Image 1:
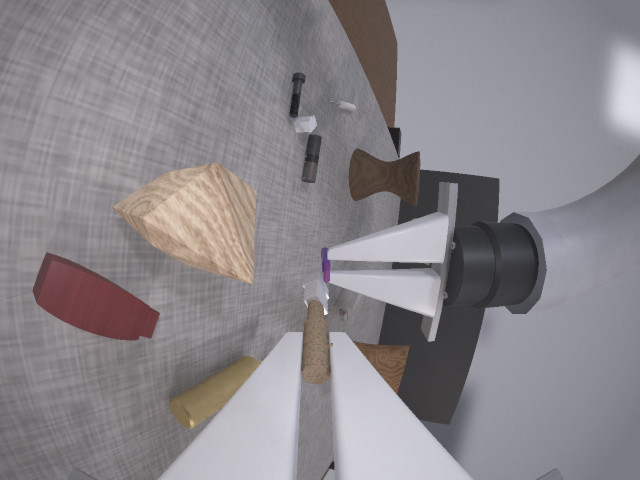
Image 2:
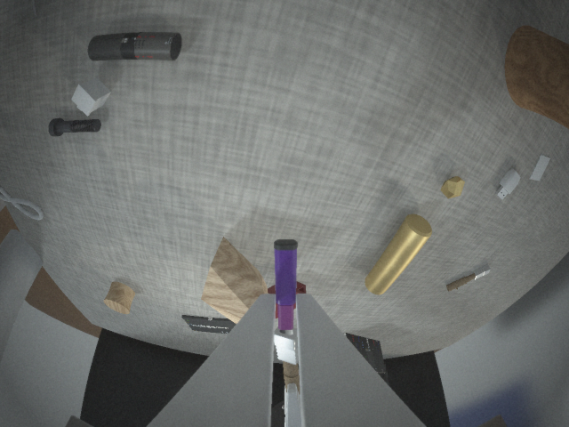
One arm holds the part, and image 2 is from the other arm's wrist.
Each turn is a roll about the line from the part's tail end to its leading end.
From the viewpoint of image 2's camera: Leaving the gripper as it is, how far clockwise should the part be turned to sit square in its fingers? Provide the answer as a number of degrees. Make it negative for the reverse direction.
-27
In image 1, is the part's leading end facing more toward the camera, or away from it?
Away
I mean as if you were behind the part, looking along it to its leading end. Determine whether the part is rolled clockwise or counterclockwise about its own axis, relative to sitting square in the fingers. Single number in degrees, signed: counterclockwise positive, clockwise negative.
+27
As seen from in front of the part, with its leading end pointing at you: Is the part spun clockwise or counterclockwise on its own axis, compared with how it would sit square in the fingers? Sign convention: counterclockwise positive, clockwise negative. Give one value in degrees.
-27
